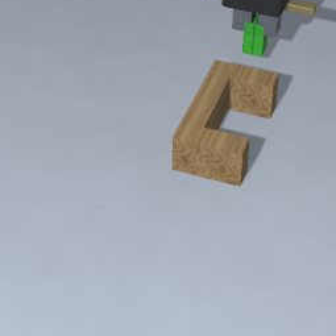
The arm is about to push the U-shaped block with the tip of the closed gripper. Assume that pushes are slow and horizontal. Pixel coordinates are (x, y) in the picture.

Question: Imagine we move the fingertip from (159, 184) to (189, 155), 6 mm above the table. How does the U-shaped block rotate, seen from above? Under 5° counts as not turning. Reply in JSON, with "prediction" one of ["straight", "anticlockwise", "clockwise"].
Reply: {"prediction": "straight"}
